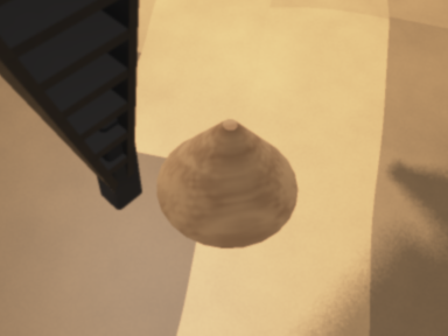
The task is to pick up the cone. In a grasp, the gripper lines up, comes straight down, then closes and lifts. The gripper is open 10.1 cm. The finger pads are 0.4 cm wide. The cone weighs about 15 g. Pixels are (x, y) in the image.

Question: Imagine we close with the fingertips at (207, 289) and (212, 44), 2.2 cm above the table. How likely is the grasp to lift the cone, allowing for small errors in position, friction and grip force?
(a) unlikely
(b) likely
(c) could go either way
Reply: c
